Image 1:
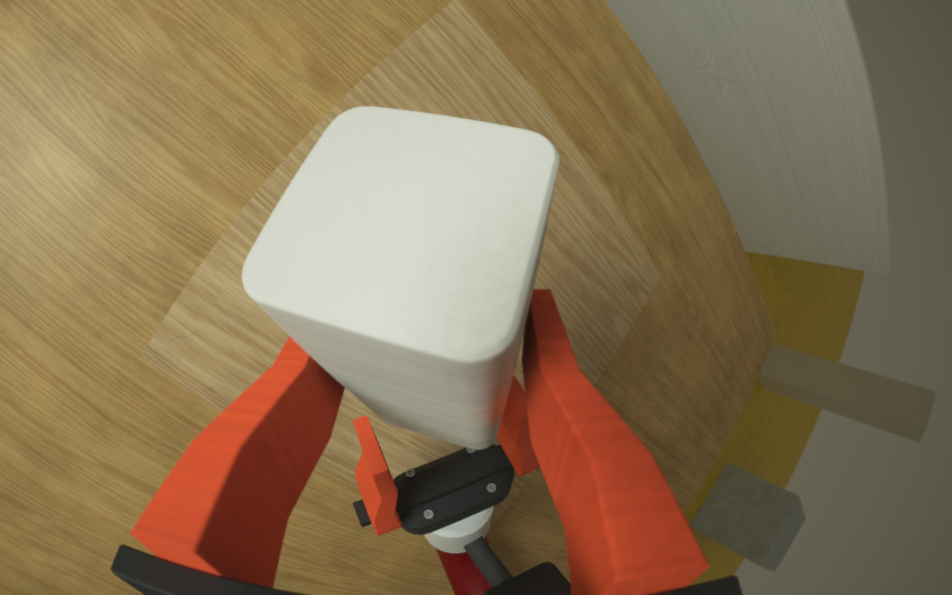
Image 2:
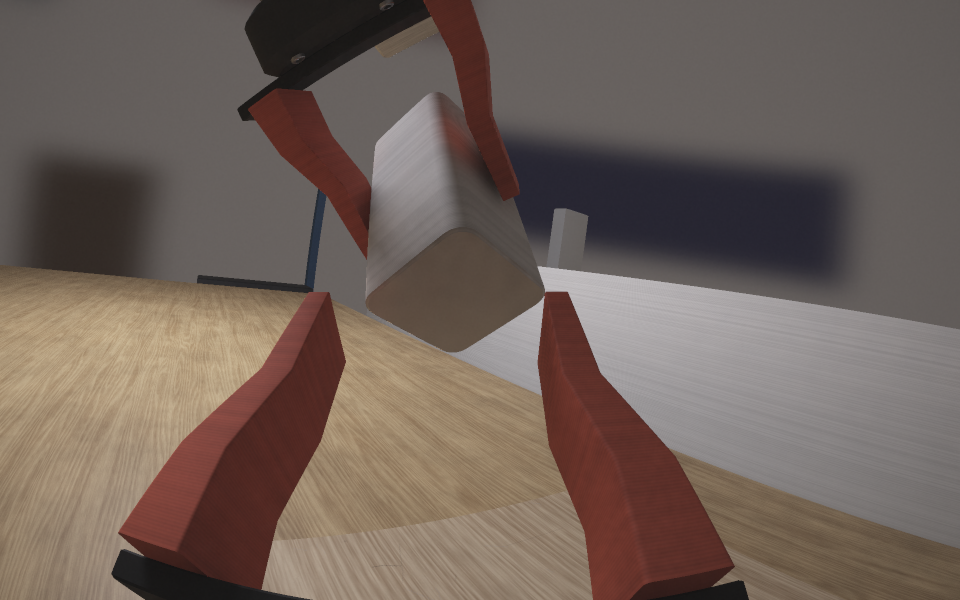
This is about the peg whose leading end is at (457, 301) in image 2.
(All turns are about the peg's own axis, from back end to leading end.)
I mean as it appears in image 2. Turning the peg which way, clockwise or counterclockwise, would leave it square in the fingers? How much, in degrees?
Clockwise, 15.9°

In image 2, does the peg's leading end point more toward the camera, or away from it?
Toward

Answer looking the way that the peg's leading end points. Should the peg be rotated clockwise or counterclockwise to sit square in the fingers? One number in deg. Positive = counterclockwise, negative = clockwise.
15.9
